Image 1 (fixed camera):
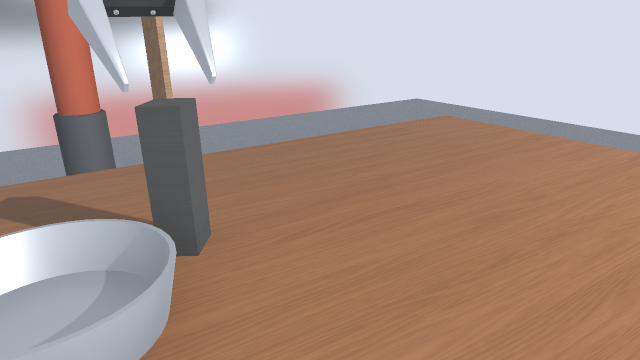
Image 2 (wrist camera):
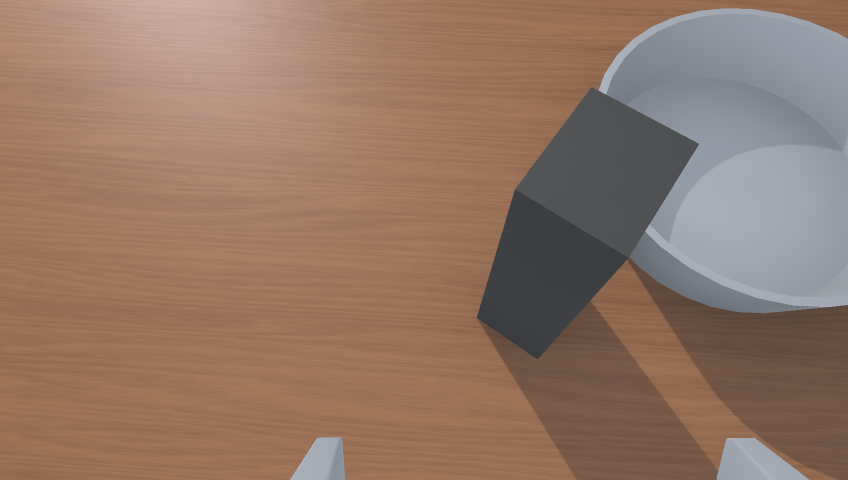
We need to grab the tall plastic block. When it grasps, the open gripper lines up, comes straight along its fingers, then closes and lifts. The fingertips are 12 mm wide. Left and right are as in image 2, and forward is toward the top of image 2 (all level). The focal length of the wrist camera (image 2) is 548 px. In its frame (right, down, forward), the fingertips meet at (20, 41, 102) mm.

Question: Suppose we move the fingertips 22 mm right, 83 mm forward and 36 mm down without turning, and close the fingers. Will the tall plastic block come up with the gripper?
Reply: Yes.

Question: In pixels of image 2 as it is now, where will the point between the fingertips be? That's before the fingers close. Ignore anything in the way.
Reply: (561, 171)

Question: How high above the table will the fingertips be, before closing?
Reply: 81 mm
